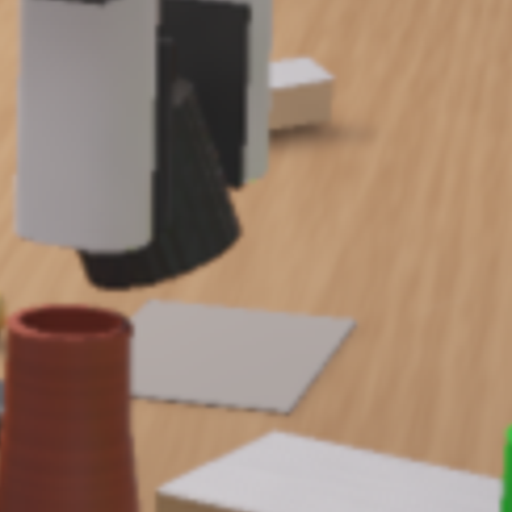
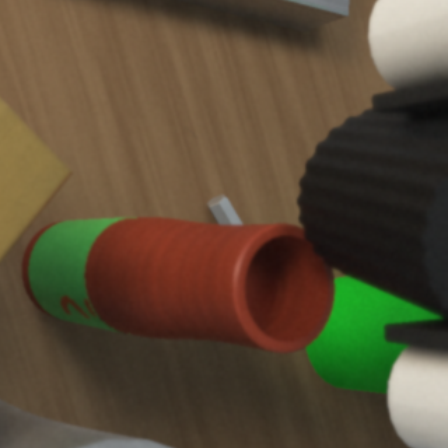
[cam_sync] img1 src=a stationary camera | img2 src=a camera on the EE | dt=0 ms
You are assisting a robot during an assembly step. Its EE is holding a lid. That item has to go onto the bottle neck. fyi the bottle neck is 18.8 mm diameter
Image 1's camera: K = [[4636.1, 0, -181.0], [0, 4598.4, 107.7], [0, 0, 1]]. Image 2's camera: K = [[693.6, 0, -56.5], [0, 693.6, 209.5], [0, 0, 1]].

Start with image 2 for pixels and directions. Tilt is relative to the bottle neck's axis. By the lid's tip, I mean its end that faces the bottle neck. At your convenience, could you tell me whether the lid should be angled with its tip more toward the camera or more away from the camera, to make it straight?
Toward
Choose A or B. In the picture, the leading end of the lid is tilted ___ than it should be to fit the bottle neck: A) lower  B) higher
B
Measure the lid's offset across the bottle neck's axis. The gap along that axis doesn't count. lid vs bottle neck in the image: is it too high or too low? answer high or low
high
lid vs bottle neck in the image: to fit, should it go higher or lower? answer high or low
low
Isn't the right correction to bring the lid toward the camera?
Yes
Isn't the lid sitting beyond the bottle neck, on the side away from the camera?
Yes
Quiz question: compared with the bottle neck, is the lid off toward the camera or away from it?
Away from it
